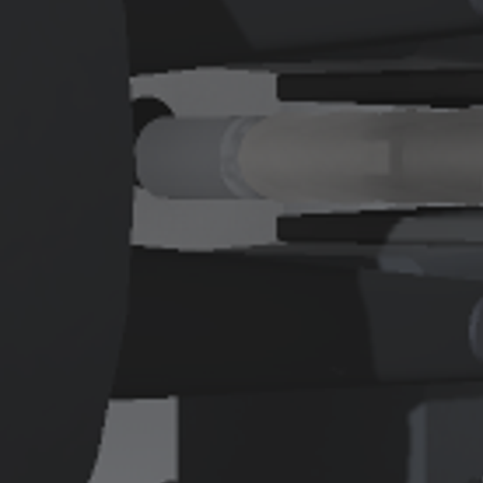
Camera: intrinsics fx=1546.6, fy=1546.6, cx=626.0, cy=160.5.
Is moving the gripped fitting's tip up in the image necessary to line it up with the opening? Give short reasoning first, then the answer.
Leading end at [161, 158], opening at [148, 142]
Gap along the axis ≈ 0.3 mm
Pushed straight in, it lands at [159, 158]
Its miss has a component of 15.7 px down in the image
Scale that way ≈ 10.21 px/mm
Offset = 15.7 / 10.21 = 1.5 mm
Final answer: Yes

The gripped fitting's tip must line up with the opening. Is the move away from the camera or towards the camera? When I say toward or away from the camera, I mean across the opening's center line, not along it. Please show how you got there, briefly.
Leading end at [161, 158], opening at [148, 142]
Gap along the axis ≈ 0.3 mm
Pushed straight in, it lands at [159, 158]
Its miss has a component of 10.9 px away from the camera
Scale that way ≈ 7.46 px/mm
Offset = 10.9 / 7.46 = 1.5 mm
Final answer: Towards

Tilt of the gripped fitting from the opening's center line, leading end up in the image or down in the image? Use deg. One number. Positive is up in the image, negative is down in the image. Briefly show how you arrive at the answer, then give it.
Leading end at [161, 158]
30 mm back along its center line: [420, 157]
If it were straight, that would be at [413, 156]
The difference has a component of 0.3 px down in the image
At about 11.14 px/mm, that's 0.3 / 11.14 = 0.0 mm
Its tail end leans asin(0.0 / 30) = 0° that way
Final answer: 0

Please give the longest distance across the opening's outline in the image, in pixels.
93 px

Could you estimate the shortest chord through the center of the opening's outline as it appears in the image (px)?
68 px

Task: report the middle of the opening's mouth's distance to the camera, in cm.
15.8 cm

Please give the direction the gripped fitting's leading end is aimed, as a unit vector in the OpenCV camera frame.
[-0.91, 0.00, 0.42]

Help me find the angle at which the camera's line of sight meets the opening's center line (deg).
45°

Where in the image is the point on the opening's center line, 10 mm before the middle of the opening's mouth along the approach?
[227, 141]
